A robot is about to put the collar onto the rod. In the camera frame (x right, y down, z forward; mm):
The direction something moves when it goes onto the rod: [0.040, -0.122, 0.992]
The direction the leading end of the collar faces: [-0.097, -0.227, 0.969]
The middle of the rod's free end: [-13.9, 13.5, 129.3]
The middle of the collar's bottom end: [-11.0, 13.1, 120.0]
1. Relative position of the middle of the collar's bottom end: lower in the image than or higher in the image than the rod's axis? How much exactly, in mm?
1.5 mm higher
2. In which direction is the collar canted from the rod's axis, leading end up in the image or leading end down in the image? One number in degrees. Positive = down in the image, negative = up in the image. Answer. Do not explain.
-6.1
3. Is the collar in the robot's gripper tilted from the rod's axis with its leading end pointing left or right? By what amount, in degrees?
7.8° left
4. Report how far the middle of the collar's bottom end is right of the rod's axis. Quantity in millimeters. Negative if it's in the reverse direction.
3.3
